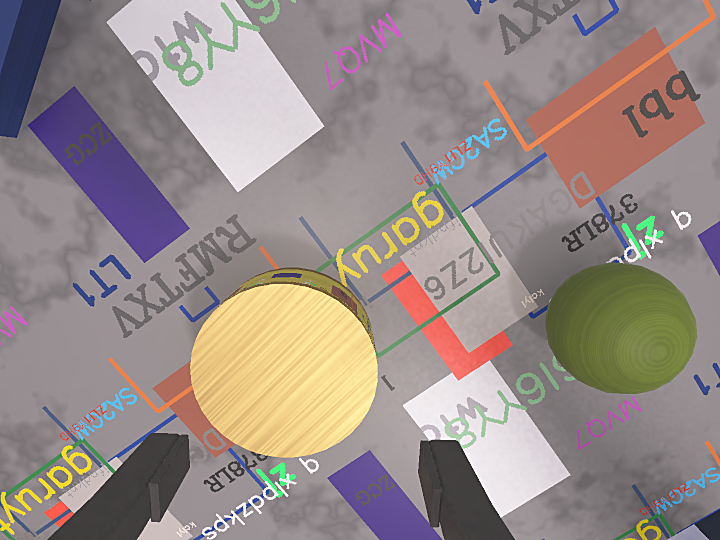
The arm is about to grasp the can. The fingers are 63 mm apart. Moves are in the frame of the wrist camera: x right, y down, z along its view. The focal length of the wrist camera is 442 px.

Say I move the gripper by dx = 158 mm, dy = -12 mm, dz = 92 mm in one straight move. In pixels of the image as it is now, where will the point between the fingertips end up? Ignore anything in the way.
[655, 349]

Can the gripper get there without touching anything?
No
